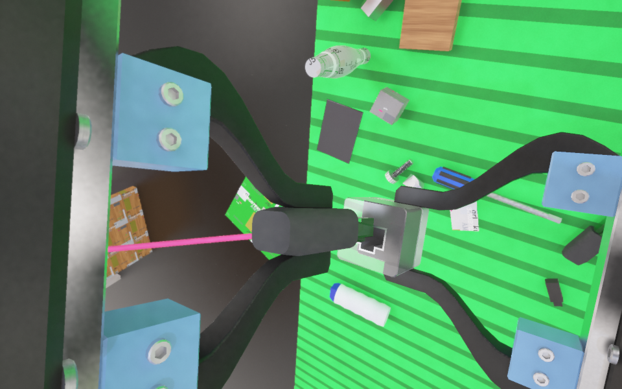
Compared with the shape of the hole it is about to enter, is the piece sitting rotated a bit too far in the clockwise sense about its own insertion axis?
No
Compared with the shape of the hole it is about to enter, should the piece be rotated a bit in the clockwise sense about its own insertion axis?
Yes
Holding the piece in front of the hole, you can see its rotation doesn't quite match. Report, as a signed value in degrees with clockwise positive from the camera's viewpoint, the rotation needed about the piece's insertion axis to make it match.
+8 degrees
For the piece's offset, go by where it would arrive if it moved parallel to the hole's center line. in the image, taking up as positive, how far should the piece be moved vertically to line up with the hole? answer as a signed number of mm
-4 mm
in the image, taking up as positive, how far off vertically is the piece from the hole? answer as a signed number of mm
+4 mm
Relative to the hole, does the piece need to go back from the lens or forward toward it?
Forward toward the lens, 2 mm.
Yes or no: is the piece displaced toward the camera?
No
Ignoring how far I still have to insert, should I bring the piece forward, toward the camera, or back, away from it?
I should bring it forward.
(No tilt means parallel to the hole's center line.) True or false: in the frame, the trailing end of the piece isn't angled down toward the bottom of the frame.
True
